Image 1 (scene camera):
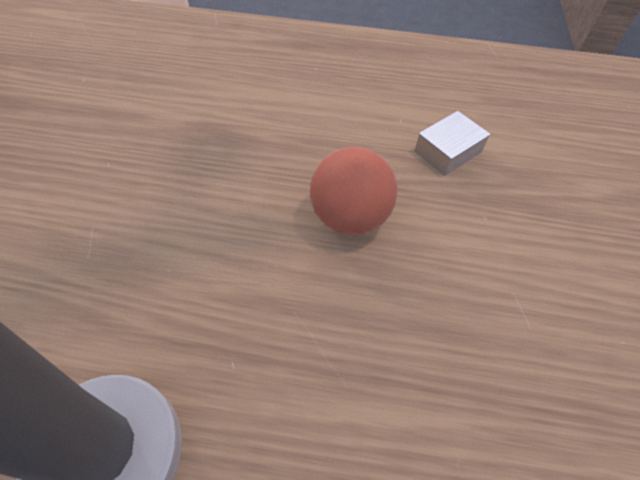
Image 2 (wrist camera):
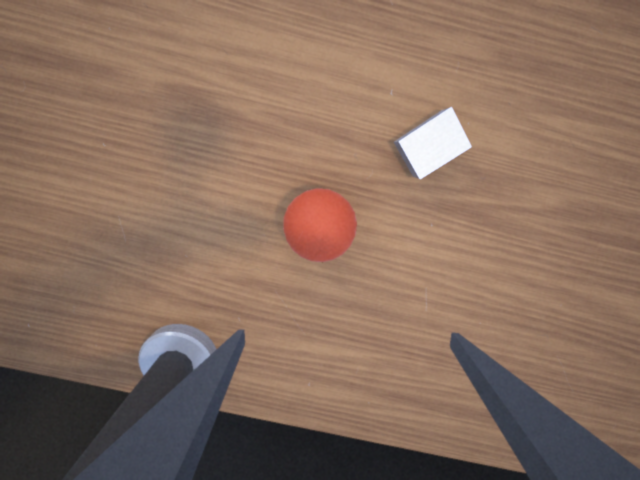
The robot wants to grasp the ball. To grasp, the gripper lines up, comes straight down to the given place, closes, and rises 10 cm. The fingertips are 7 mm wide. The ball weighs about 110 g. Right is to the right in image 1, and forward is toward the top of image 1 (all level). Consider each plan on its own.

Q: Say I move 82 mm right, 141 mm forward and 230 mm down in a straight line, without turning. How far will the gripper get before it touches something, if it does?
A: About 272 mm

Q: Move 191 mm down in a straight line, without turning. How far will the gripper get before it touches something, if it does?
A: About 164 mm

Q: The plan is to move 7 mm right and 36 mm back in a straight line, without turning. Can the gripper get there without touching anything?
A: Yes
